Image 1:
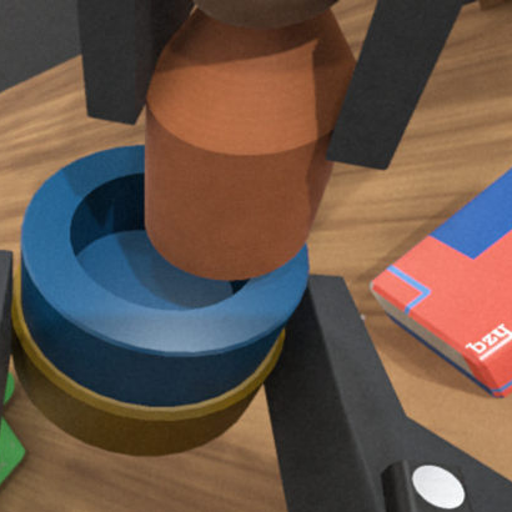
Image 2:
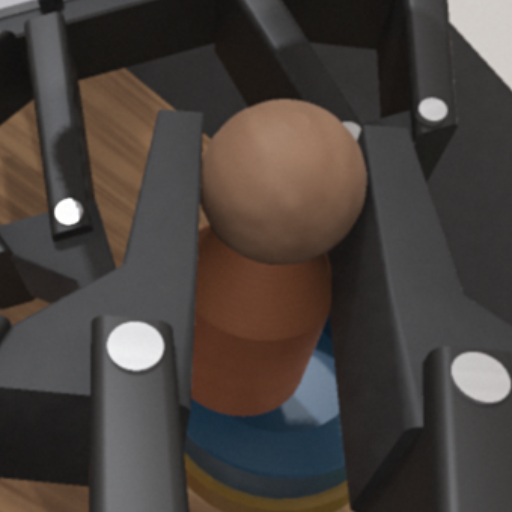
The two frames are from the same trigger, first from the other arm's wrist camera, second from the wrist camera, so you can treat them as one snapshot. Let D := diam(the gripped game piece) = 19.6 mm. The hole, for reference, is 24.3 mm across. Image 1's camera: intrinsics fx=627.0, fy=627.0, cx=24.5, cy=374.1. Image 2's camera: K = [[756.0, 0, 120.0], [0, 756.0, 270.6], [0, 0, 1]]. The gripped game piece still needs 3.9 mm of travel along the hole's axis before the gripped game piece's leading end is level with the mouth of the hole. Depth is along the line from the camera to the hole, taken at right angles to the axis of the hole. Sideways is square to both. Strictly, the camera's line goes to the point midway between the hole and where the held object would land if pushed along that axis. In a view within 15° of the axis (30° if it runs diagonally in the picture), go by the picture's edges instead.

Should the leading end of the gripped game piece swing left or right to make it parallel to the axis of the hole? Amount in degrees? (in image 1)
left, 8°
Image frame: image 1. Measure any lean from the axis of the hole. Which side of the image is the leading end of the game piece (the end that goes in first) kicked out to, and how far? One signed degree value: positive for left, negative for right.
-8°
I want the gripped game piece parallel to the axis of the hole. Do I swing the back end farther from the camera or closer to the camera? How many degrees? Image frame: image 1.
farther, 8°
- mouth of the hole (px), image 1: (163, 236)
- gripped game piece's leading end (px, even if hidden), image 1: (225, 217)
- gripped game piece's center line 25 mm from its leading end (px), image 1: (259, 25)
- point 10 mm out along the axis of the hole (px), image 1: (181, 173)
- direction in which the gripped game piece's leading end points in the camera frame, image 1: [0.16, 0.46, 0.87]
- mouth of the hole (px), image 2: (278, 353)
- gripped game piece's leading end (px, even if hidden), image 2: (235, 355)
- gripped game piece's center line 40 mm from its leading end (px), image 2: (289, 150)
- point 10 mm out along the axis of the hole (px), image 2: (283, 324)
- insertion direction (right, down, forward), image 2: [0.12, 0.50, 0.86]
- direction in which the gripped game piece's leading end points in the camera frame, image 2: [-0.02, 0.61, 0.79]
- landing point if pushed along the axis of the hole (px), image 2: (234, 366)
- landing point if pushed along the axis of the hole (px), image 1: (217, 239)
